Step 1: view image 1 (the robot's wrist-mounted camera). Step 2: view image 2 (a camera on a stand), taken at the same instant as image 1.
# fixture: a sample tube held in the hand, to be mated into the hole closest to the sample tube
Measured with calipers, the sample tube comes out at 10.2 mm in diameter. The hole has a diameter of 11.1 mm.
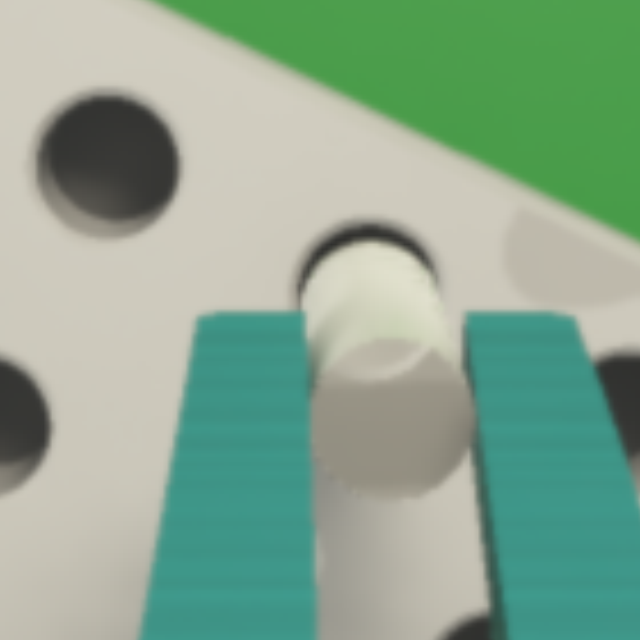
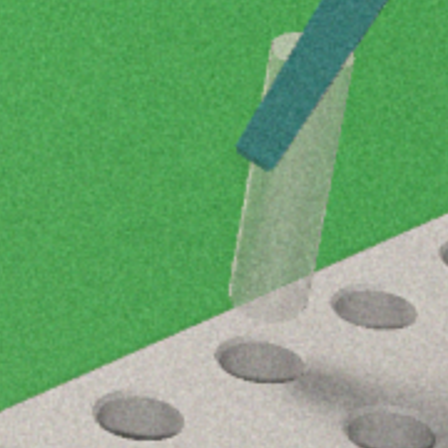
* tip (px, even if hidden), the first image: [370, 309]
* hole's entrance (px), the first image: [369, 297]
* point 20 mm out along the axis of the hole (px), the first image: [381, 331]
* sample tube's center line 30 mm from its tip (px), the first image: [387, 397]
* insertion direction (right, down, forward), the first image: [0.00, -0.02, 1.00]
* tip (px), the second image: [266, 303]
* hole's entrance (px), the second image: [262, 358]
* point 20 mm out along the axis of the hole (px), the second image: [277, 223]
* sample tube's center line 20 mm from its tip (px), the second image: [291, 167]
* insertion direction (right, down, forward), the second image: [-0.05, 0.86, 0.51]
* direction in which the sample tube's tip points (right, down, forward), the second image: [-0.11, 0.84, 0.53]
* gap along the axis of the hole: 0.84 cm
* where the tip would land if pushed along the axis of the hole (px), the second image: [260, 359]
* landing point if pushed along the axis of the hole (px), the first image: [365, 296]
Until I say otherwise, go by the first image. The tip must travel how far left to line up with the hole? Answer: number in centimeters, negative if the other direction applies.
-0.03
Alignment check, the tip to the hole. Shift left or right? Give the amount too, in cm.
right, 0.03 cm
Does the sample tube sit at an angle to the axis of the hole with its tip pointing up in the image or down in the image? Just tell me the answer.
up
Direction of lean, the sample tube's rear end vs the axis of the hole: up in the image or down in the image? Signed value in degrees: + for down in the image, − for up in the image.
4
